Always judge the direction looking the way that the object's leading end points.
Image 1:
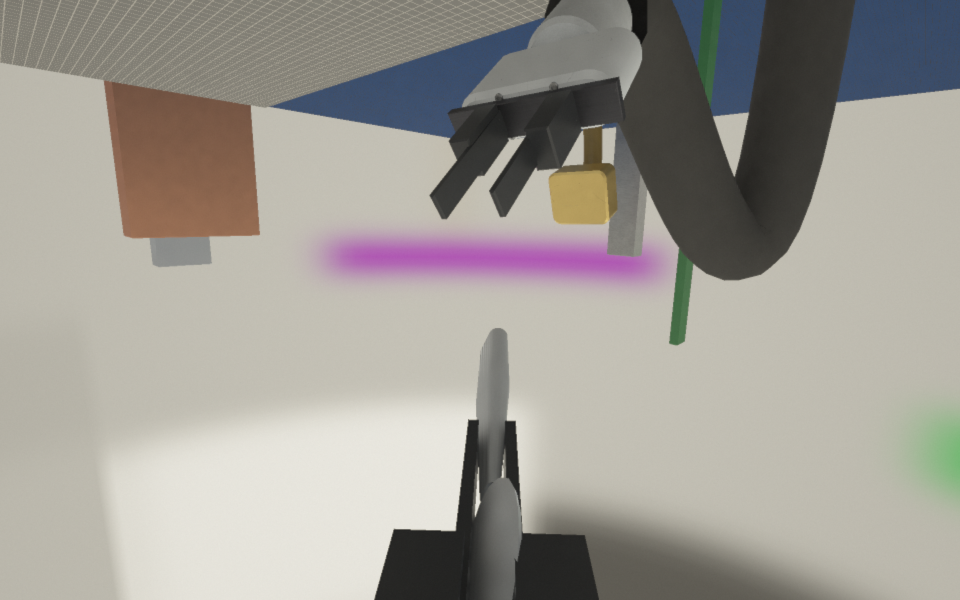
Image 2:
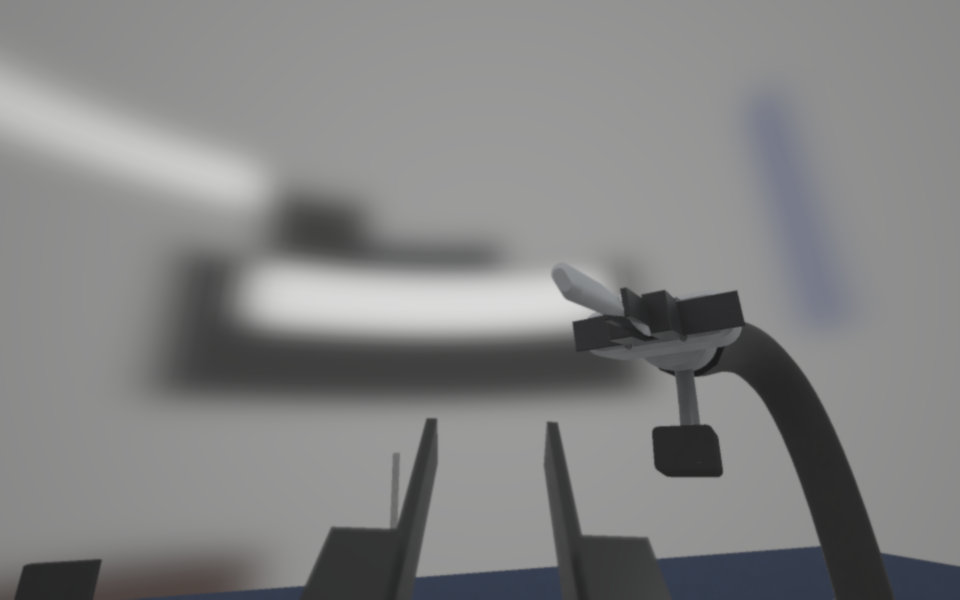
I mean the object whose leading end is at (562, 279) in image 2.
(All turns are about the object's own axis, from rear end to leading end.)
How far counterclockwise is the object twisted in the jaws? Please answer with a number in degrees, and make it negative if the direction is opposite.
-23
